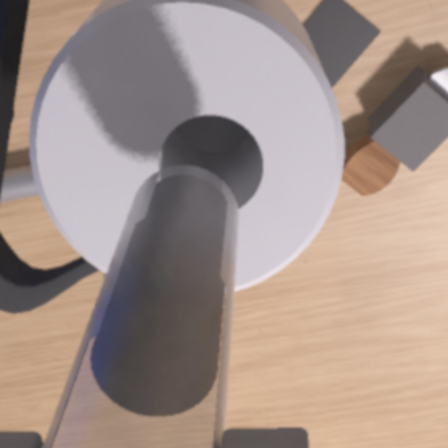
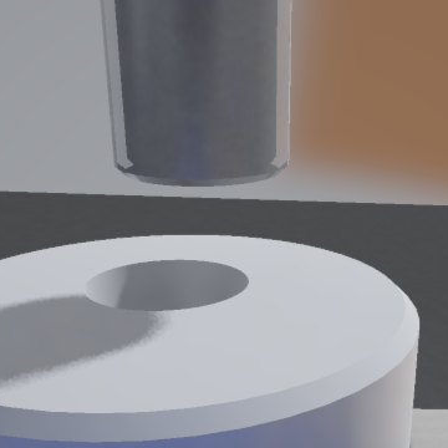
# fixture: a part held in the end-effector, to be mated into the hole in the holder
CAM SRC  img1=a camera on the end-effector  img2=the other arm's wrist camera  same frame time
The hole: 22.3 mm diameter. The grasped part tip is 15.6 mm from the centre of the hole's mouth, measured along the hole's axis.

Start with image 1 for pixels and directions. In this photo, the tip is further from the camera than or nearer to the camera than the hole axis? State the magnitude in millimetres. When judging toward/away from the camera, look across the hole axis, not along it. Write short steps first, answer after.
Image 1: tip at (185, 215), hole at (211, 166)
Image 2: tip at (202, 170), hole at (167, 282)
Let g be the gap along the axis, d the offset away from image 1's camera, and s the offset to the right in image 1
s ≈ -4.3 mm
In image 1 it looks 9.7 mm out along the axis: 0.31 g + 0.95 d + 0.03 s = 9.7
In image 2 it looks 13.5 mm out along the axis: 0.95 g - 0.01 d + 0.31 s = 13.5
Solving: g = 15.7 mm, d = 5.2 mm
Answer: further, 5.2 mm
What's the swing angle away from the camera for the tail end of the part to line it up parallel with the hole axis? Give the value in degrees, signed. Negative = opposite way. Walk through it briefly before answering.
Tip at (185, 215)
50 mm back along its center line: (159, 338)
If it were straight, that would be at (171, 336)
The difference has a component of 2.5 px further from the camera
At about 5.9 px/mm, that's 2.5 / 5.9 = 0.4 mm
Its tail end leans asin(0.4 / 50) = 0° that way
Answer: 0
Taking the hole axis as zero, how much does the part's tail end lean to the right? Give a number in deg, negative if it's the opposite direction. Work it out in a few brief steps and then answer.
Tip at (185, 215)
50 mm back along its center line: (159, 338)
If it were straight, that would be at (171, 336)
The difference has a component of 11.4 px to the left
At about 6.78 px/mm, that's 11.4 / 6.78 = 1.7 mm
Its tail end leans asin(1.7 / 50) = 2° that way, so its tip points to the right
Answer: -2
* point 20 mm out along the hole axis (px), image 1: (209, 199)
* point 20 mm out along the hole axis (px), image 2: (157, 130)
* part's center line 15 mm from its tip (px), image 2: (198, 37)
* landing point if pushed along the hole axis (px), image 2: (208, 290)
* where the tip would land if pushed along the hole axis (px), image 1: (188, 188)
